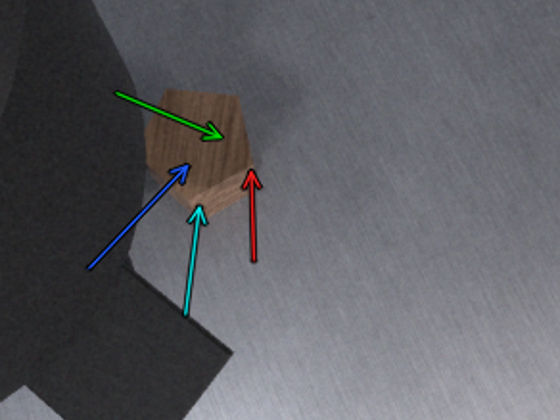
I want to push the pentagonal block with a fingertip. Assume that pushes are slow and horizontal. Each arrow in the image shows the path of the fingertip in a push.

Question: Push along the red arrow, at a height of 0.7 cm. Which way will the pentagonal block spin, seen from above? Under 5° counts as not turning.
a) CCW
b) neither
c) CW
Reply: a
